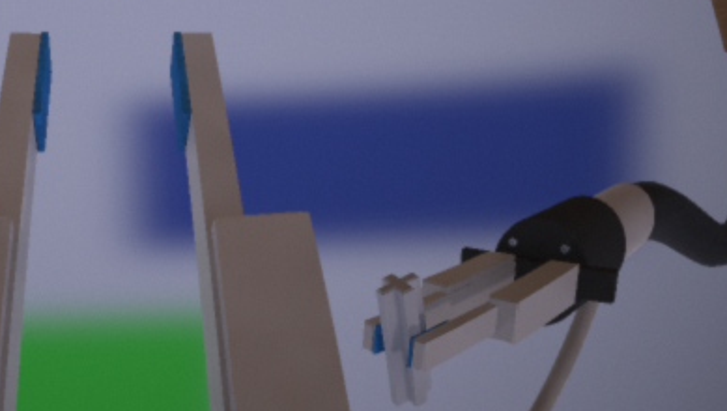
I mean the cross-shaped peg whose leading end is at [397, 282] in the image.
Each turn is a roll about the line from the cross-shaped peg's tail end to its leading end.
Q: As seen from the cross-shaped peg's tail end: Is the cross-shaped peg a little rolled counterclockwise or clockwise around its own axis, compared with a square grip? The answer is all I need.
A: Counterclockwise
